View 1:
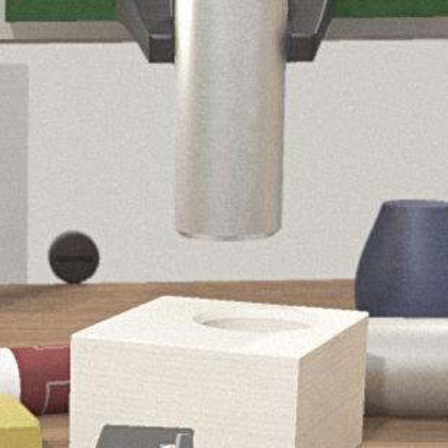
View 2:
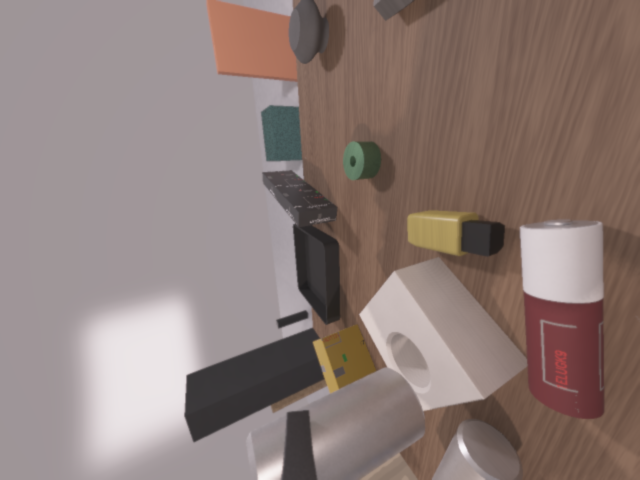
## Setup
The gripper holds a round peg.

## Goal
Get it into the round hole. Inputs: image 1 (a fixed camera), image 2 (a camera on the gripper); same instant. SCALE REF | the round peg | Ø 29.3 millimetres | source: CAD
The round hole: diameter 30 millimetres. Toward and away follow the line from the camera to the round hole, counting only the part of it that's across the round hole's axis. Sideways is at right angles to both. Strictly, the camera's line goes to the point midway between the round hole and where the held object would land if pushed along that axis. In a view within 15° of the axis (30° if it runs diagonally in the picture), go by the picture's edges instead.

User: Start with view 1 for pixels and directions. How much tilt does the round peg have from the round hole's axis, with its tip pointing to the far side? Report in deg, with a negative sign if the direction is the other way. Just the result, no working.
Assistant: 1
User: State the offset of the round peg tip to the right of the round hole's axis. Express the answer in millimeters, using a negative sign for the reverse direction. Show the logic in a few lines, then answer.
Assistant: Tip at [227, 234], round hole at [256, 319]
Gap along the axis ≈ 20.9 mm
Pushed straight in, it lands at [224, 308]
Its miss has a component of 32.3 px left
Scale that way ≈ 3.73 px/mm
Offset = 32.3 / 3.73 = 8.7 mm
=> -8.7
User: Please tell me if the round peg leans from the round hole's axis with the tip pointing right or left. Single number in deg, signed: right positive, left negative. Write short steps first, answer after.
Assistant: Tip at [227, 234]
50 mm back along its center line: [230, 50]
If it were straight, that would be at [233, 49]
The difference has a component of 3.6 px left
At about 3.79 px/mm, that's 3.6 / 3.79 = 0.9 mm
Its back end leans asin(0.9 / 50) = 1° that way, so its tip points right
=> 1
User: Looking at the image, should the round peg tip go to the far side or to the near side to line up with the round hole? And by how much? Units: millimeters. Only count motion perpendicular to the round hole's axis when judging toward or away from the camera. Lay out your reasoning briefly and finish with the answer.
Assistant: View 1: tip at [227, 234], round hole at [256, 319]
View 2: tip at [402, 398], round hole at [406, 361]
Let g be the gap along the axis, d the offset away from view 1's camera, and s the offset to the right in view 1
s ≈ -8.7 mm
In view 1 it looks 23.5 mm out along the axis: 0.98 g + 0.18 d = 23.5
In view 2 it looks 12.7 mm across the axis (down is positive): 0.95 d + 0.32 s = 12.7
Solving: g = 21.0 mm, d = 16.3 mm
=> Near side, 16.3 mm
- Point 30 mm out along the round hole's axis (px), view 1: [260, 208]
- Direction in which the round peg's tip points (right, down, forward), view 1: [0.04, 0.97, 0.25]
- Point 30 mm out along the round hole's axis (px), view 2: [364, 383]
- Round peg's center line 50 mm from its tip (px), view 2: [305, 454]
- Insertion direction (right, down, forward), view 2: [0.89, -0.19, 0.41]
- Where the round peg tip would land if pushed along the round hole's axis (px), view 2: [433, 380]
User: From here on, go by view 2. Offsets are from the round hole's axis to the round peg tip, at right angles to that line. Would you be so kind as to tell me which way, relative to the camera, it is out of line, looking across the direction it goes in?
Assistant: Toward the camera
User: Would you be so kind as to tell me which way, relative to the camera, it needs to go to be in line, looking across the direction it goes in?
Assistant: Away from the camera
